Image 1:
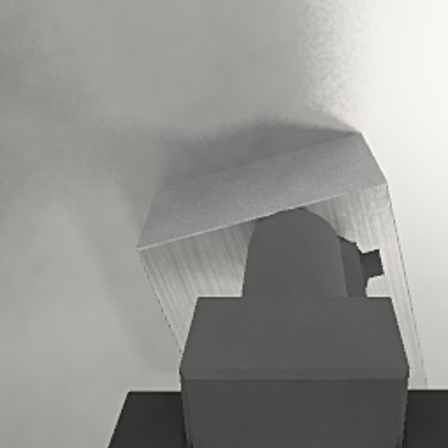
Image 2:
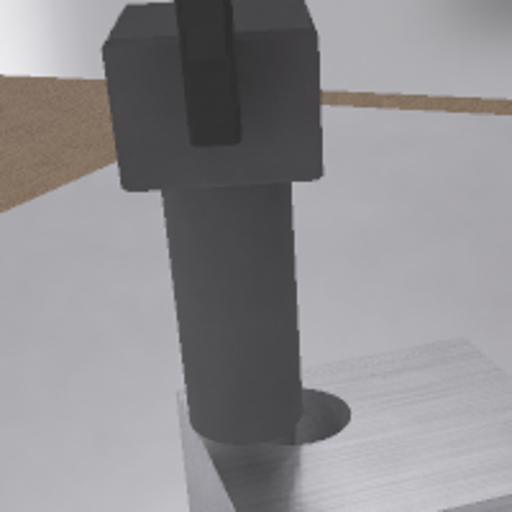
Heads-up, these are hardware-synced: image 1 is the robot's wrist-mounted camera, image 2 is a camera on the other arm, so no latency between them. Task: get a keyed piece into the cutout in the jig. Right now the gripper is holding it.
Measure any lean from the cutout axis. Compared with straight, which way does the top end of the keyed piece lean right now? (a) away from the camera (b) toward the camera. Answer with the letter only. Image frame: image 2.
b
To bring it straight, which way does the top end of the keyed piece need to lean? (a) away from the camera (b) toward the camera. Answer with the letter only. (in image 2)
a
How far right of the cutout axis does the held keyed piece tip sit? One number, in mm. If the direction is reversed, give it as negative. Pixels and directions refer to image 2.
-9.0
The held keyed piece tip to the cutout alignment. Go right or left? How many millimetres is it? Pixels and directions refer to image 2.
Right, 9.0 mm
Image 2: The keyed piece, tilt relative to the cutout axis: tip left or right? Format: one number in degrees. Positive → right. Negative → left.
0
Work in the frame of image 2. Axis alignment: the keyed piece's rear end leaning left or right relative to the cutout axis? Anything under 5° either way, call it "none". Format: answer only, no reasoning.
none
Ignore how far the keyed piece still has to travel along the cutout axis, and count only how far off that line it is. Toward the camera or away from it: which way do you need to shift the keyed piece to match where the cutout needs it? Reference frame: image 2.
Away
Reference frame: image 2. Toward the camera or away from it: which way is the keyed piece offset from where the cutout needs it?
Toward
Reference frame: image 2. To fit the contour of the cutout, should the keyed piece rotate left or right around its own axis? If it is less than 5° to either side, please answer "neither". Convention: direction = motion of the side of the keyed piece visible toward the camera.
Right
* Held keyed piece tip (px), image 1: [294, 253]
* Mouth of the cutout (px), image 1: [322, 277]
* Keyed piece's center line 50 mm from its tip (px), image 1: [294, 376]
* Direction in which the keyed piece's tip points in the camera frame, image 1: [-0.02, -0.51, 0.86]
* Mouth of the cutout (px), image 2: [293, 415]
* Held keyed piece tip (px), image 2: [246, 412]
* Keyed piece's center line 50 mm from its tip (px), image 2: [223, 151]
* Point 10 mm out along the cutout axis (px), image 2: [290, 370]
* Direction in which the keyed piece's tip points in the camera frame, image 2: [0.04, 0.86, 0.51]
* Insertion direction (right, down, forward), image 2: [0.04, 0.89, 0.46]
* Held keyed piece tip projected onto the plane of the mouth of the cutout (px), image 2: [247, 436]
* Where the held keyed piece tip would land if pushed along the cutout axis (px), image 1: [293, 244]
